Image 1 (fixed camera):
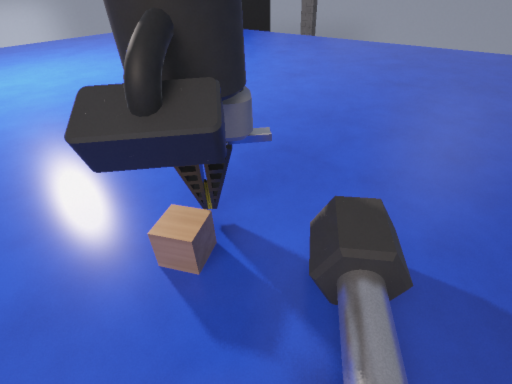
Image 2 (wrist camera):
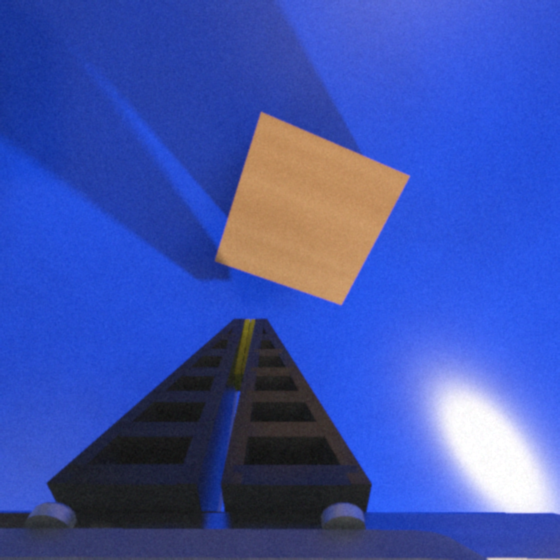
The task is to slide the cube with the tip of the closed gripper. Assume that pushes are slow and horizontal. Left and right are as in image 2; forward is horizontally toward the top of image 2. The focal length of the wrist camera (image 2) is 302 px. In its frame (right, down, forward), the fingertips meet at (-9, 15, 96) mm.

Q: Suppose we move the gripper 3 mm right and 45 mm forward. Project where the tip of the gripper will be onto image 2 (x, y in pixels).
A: (255, 179)

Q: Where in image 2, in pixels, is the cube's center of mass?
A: (302, 206)

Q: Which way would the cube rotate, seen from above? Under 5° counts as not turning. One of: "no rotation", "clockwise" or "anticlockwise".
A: clockwise

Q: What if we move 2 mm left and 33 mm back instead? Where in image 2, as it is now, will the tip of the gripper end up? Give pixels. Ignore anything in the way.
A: (249, 402)
